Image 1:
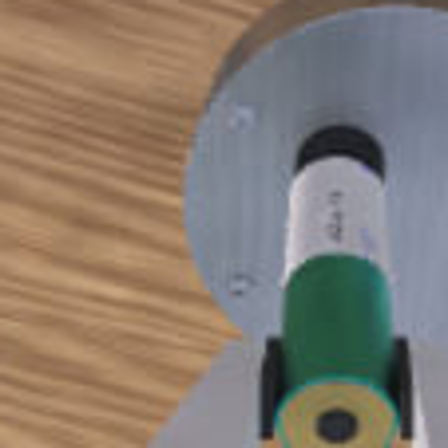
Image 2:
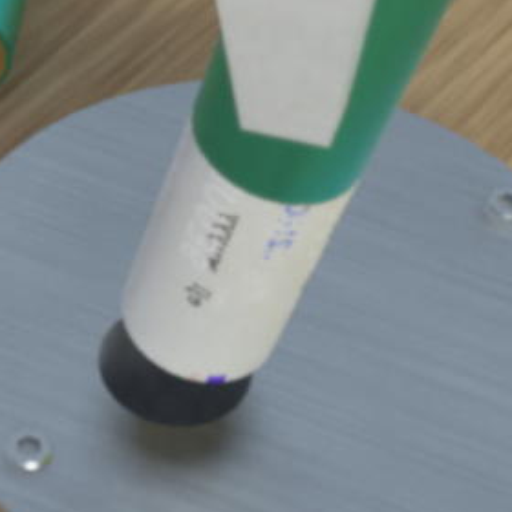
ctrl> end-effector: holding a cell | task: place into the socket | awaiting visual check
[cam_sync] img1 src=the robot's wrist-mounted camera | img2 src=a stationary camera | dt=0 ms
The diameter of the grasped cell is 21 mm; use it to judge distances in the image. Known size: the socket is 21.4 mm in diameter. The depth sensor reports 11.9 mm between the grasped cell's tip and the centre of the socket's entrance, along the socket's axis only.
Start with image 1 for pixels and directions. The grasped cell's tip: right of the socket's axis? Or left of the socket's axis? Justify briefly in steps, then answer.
Tip at (337, 196), socket at (340, 167)
Gap along the axis ≈ 11.9 mm
Pushed straight in, it lands at (337, 175)
Its miss has a component of 3.4 px left
Scale that way ≈ 4.29 px/mm
Offset = 3.4 / 4.29 = 0.8 mm
Final answer: Left
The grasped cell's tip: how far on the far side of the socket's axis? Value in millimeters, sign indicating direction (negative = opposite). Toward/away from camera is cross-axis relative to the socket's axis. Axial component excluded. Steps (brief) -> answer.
Image 1: tip at (337, 196), socket at (340, 167)
Image 2: tip at (198, 317), socket at (175, 364)
Let g be the gap along the axis, d the offset away from image 1's camera, and s the offset to the right in image 1
s ≈ -0.8 mm
In image 1 it looks 6.6 mm out along the axis: 0.4 g + 0.92 d = 6.6
In image 2 it looks 6.6 mm out along the axis: 0.63 g - 0.14 d + 0.77 s = 6.6
Solving: g = 11.9 mm, d = 2.0 mm
Final answer: 2.0
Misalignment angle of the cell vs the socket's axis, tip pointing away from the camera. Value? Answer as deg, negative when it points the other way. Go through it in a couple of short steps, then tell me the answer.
If it were straight, the cell would be seen about 25° from end-on
It's seen about 33° from end-on
Its rear end leans 33 - 25 = 8° away from the camera, so its tip points toward the camera
Final answer: -8
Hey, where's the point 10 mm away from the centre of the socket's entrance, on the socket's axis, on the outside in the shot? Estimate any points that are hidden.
(340, 184)
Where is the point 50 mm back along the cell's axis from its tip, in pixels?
(337, 344)
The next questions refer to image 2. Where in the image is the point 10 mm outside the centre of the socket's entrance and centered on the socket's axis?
(184, 317)
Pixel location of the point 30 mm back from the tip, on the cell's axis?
(265, 167)
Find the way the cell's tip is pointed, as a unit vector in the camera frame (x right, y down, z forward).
[-0.19, 0.52, 0.83]
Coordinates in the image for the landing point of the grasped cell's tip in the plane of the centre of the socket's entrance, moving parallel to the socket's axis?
(187, 373)
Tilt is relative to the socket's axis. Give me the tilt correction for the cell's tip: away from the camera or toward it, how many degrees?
Toward the camera, 2°
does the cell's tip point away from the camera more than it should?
yes
